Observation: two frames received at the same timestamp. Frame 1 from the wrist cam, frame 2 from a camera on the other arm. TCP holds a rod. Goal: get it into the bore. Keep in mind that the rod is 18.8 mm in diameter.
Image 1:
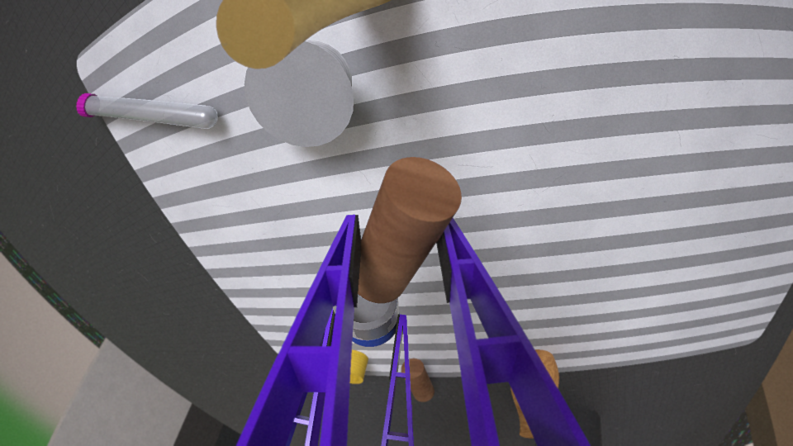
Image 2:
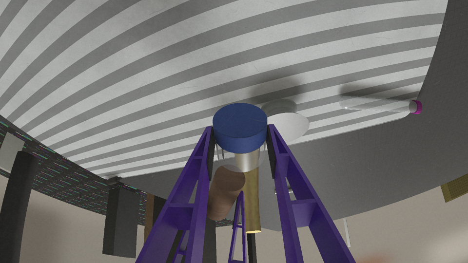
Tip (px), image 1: (378, 276)
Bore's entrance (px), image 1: (364, 298)
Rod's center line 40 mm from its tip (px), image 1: (414, 205)
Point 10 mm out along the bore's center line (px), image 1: (361, 287)
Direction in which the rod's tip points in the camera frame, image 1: [-0.26, 0.55, 0.80]
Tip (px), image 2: (230, 177)
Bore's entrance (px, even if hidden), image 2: (241, 153)
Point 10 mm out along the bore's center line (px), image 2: (241, 165)
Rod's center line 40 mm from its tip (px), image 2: (217, 205)
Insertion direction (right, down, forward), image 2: [-0.04, -0.73, -0.68]
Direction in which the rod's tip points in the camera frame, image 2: [0.24, -0.67, -0.70]
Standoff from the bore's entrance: 21 mm
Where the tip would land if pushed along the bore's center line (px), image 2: (228, 154)
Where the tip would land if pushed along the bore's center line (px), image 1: (382, 300)
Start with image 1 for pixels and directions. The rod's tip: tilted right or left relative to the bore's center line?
Left
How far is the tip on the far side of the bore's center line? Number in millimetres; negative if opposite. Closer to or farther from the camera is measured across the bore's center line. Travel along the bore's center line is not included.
-3
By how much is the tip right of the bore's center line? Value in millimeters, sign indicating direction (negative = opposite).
6
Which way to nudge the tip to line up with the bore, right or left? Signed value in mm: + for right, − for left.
-6
